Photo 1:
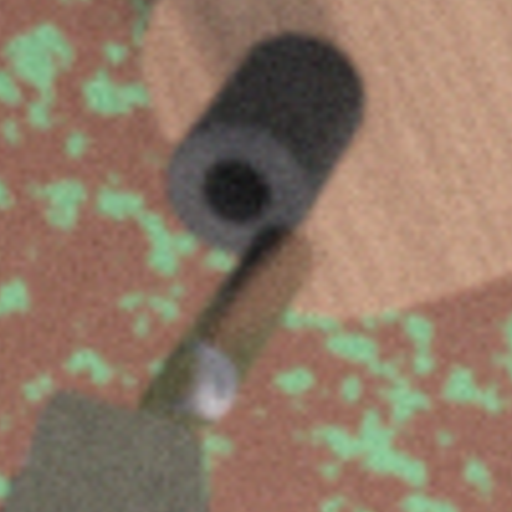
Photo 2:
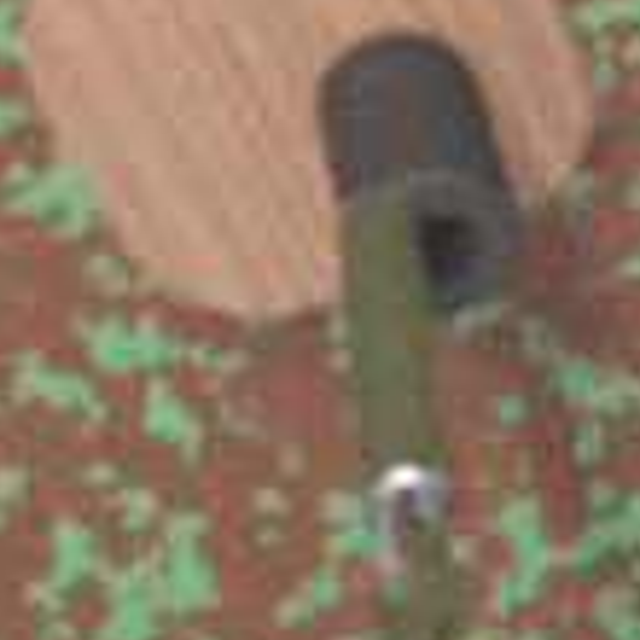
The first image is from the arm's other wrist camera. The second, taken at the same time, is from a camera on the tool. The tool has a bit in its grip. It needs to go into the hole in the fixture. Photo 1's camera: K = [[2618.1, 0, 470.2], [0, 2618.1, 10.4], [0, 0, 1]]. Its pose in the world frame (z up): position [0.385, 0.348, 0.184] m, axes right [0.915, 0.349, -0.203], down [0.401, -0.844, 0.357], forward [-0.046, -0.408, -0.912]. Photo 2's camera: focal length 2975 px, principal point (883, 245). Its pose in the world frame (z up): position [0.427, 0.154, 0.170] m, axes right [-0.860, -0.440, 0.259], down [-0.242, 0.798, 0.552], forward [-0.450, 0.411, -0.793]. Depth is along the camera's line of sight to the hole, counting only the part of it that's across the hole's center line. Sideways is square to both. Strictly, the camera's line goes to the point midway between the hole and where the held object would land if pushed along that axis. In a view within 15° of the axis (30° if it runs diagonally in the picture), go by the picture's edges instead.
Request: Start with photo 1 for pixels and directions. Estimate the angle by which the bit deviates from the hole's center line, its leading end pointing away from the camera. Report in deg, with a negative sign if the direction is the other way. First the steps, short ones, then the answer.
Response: If it were straight, the bit would be seen about 31° from end-on
It's seen about 23° from end-on
Its tail end leans 31 - 23 = 8° closer to the camera, so its leading end points farther from the camera
So: +8
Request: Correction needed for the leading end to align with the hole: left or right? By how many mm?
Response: left, 5.7 mm
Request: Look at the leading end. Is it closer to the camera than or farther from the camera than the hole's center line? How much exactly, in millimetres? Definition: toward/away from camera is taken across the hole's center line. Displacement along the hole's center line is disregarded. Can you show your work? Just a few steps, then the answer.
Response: Photo 1: leading end at (282, 255), hole at (235, 191)
Photo 2: leading end at (376, 215), hole at (436, 250)
Let g be the gap along the axis, d the offset away from photo 1's camera, and s the offset to the right in photo 1
s ≈ 5.7 mm
In photo 1 it looks 2.0 mm out along the axis: 0.5 g + 0.86 d - 0.02 s = 2.0
In photo 2 it looks -3.0 mm out along the axis: 0.57 g - 0.59 d - 0.57 s = -3.0
Solving: g = 1.9 mm, d = 1.4 mm
So: farther, 1.4 mm
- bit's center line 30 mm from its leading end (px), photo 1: (180, 406)
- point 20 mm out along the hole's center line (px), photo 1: (154, 311)
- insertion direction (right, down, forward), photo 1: [0.20, -0.36, 0.91]
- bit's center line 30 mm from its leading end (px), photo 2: (416, 559)
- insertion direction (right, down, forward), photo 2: [-0.26, -0.55, 0.79]
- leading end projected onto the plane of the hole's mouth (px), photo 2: (373, 200)
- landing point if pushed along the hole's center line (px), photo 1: (288, 245)
